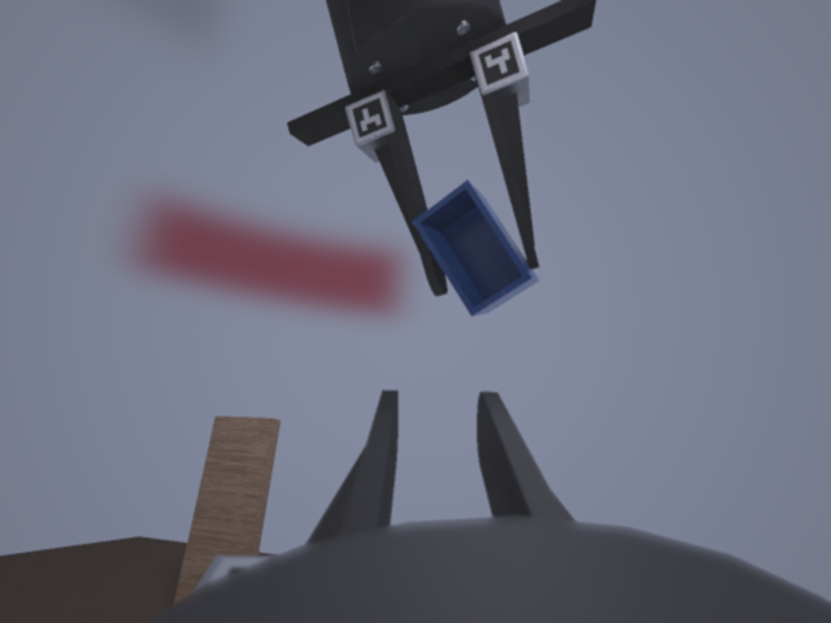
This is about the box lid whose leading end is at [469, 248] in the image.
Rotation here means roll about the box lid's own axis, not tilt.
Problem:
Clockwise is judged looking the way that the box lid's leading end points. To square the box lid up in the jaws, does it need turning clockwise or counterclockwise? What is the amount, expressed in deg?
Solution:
counterclockwise, 17°
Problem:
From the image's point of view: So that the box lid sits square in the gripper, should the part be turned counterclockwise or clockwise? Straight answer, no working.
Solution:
clockwise
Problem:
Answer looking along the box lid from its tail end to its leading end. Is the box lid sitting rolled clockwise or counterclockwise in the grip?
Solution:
clockwise
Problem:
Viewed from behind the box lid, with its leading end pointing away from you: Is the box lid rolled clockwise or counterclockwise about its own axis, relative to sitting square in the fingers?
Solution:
clockwise
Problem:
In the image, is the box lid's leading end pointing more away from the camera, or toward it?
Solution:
toward
